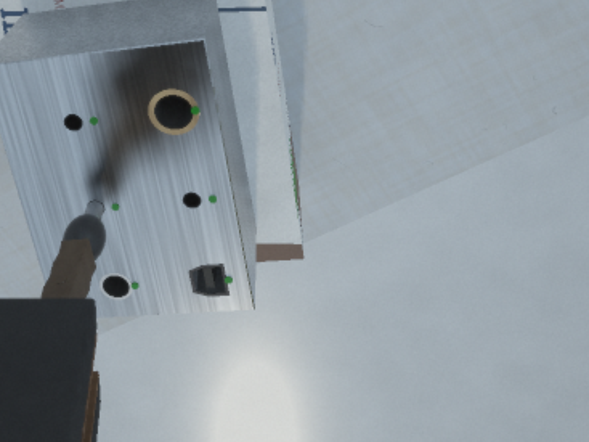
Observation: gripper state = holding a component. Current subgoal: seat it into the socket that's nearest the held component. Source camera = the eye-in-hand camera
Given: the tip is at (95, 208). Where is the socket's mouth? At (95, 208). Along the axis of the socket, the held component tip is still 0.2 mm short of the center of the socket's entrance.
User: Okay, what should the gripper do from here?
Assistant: It's lined up and straight, so push it straight in.
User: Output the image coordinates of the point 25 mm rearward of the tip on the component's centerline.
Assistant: (69, 282)
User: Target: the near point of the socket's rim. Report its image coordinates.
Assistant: (98, 201)
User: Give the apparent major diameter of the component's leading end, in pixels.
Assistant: 18 px
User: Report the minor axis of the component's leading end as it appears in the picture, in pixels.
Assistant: 14 px
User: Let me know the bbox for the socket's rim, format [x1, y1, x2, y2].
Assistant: [86, 200, 104, 215]
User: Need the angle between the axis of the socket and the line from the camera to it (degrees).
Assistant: 40°
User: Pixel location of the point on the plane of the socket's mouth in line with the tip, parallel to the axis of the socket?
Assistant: (95, 207)
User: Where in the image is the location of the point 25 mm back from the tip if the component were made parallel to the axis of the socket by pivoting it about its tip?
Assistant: (69, 282)
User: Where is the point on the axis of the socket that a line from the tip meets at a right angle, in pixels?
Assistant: (95, 208)
